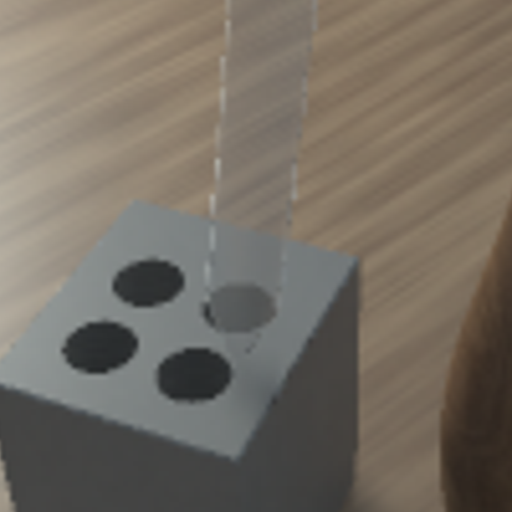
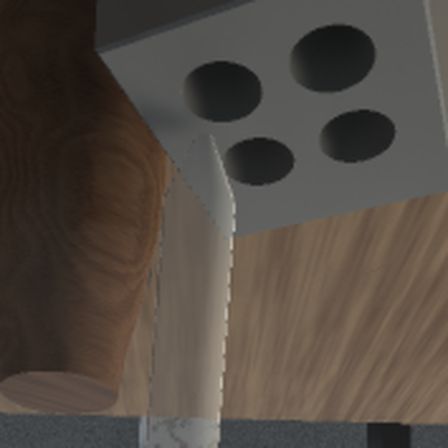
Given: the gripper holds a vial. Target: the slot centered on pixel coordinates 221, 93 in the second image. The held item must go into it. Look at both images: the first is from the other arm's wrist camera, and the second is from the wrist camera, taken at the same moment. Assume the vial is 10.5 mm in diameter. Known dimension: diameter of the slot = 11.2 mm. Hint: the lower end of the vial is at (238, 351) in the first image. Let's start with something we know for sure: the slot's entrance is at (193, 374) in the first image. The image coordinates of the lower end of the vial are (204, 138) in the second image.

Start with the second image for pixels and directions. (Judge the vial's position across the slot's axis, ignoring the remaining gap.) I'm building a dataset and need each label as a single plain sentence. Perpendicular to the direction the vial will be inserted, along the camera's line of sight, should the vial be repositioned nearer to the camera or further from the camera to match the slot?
It should be repositioned nearer to the camera.

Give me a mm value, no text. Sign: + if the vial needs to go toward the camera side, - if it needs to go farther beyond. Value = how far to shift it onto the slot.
6.7

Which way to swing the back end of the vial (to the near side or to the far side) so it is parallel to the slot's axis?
Near side

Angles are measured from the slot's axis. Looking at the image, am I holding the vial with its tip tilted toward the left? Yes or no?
No
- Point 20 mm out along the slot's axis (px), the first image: (183, 270)
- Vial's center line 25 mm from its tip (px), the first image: (251, 212)
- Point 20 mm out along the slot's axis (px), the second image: (219, 228)
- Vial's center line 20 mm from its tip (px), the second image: (194, 274)
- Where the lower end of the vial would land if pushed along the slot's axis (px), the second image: (204, 127)
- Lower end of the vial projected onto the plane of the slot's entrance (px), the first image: (239, 360)
